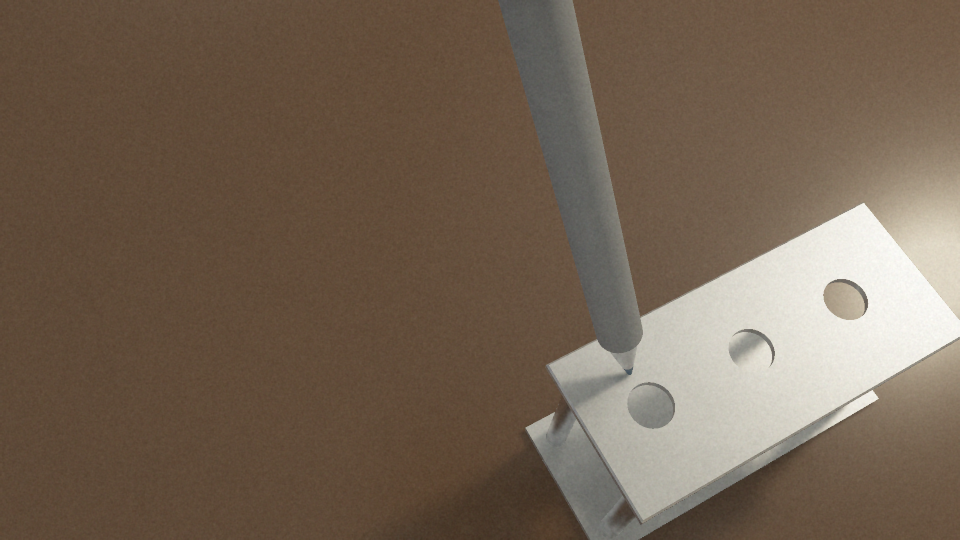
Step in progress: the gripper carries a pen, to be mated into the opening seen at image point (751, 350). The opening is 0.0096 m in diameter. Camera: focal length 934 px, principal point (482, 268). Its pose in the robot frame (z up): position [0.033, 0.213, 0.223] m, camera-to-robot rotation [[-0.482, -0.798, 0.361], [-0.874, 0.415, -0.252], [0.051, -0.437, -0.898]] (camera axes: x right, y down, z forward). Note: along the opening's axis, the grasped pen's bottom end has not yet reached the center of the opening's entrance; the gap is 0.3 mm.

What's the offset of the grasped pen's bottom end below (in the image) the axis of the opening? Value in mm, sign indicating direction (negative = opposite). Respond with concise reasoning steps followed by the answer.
Lower end at (629, 373), opening at (751, 350)
Gap along the axis ≈ 0.3 mm
Pushed straight in, it lands at (629, 373)
Its miss has a component of 25.7 px toward the bottom of the picture
Scale that way ≈ 4.67 px/mm
Offset = 25.7 / 4.67 = 5.5 mm
Answer: +5.5
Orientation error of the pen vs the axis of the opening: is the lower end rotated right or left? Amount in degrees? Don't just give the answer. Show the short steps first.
Lower end at (629, 373)
50 mm back along its center line: (591, 222)
If it were straight, that would be at (693, 263)
The difference has a component of 93.5 px left
At about 6.36 px/mm, that's 93.5 / 6.36 = 14.7 mm
Its tail end leans asin(14.7 / 50) = 17° that way, so its lower end points right
Answer: Right, 17°
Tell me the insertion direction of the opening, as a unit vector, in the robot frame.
[0.00, 0.00, -1.00]
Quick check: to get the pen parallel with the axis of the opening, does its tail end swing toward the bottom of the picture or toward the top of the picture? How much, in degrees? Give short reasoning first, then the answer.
Lower end at (629, 373)
50 mm back along its center line: (591, 222)
If it were straight, that would be at (693, 263)
The difference has a component of 48.1 px toward the top of the picture
At about 5.71 px/mm, that's 48.1 / 5.71 = 8.4 mm
Its tail end leans asin(8.4 / 50) = 10° that way, so its lower end points toward the bottom of the picture
Answer: Down, 10°
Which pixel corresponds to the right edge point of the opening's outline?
(774, 350)
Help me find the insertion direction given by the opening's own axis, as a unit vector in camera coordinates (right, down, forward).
[-0.05, 0.44, 0.90]
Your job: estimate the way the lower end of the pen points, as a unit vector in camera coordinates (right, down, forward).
[0.25, 0.57, 0.78]
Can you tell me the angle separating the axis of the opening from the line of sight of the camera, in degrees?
28°
